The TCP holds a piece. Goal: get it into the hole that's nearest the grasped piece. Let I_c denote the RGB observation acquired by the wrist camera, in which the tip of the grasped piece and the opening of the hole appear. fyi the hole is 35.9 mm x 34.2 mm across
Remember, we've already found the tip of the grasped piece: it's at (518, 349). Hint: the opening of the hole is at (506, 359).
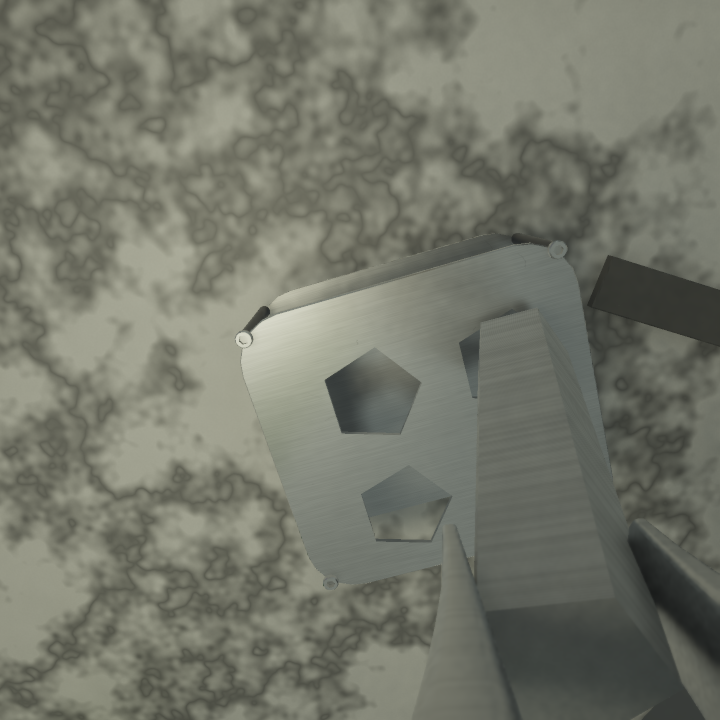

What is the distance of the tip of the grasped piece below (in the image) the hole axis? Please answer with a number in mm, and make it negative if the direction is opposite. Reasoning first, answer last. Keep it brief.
Leading end at (518, 349), hole at (506, 359)
Gap along the axis ≈ 4.3 mm
Pushed straight in, it lands at (514, 346)
Its miss has a component of 12.9 px toward the top of the picture
Scale that way ≈ 2.66 px/mm
Offset = 12.9 / 2.66 = 4.8 mm
=> -4.8

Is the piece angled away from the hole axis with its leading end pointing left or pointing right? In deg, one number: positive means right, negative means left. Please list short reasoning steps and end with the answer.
Leading end at (518, 349)
50 mm back along its center line: (528, 419)
If it were straight, that would be at (570, 398)
The difference has a component of 38.1 px left
At about 3.64 px/mm, that's 38.1 / 3.64 = 10.5 mm
Its tail end leans asin(10.5 / 50) = 12° that way, so its leading end points right
=> 12

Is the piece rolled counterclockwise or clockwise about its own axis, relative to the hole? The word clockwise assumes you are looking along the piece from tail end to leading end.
Clockwise

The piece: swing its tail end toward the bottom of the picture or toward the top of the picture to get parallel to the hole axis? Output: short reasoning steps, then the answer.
Leading end at (518, 349)
50 mm back along its center line: (528, 419)
If it were straight, that would be at (570, 398)
The difference has a component of 22.4 px toward the bottom of the picture
At about 3.44 px/mm, that's 22.4 / 3.44 = 6.5 mm
Its tail end leans asin(6.5 / 50) = 7° that way, so its leading end points toward the top of the picture
=> Up

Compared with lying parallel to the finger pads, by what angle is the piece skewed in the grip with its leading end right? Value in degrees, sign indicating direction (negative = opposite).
12

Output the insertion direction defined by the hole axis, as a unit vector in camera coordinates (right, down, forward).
[-0.01, -0.28, 0.96]

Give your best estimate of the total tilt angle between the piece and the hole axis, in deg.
14
